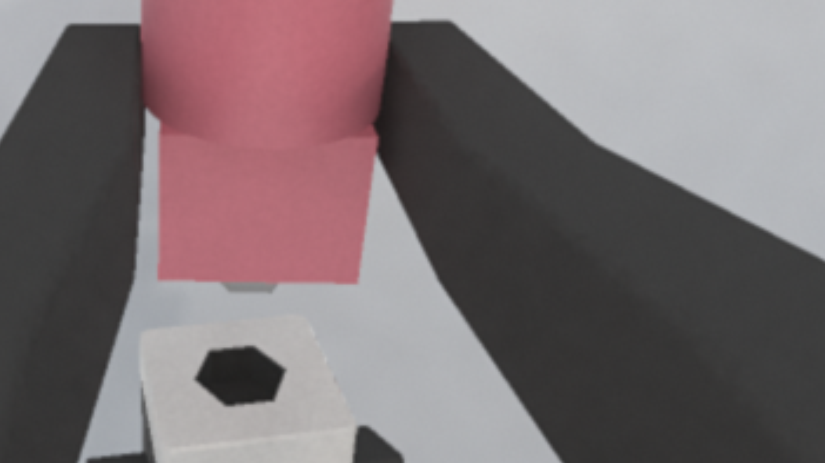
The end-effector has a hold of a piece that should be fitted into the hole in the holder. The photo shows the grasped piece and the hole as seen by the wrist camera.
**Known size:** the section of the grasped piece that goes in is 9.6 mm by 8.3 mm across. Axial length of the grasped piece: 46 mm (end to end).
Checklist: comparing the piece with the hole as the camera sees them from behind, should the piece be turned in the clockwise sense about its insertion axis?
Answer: No
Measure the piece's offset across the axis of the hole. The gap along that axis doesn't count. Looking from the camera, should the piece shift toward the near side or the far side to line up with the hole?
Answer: Far side
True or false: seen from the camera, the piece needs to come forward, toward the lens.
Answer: False
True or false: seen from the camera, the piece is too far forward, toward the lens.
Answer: True
